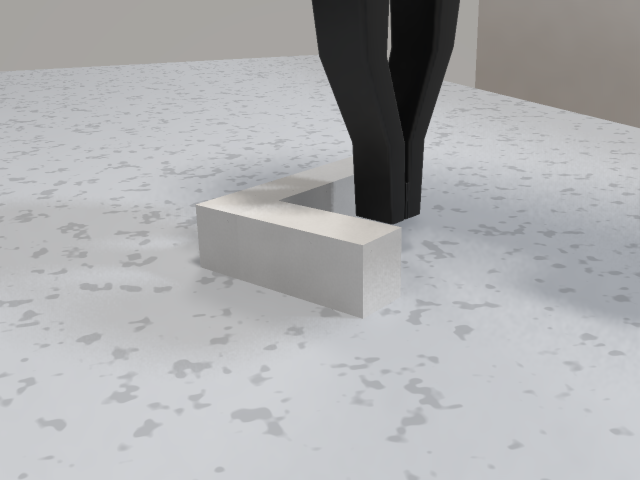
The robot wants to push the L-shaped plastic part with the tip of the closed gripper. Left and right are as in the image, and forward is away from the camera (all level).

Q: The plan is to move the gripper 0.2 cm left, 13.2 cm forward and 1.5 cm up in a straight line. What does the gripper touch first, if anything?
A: The L-shaped plastic part
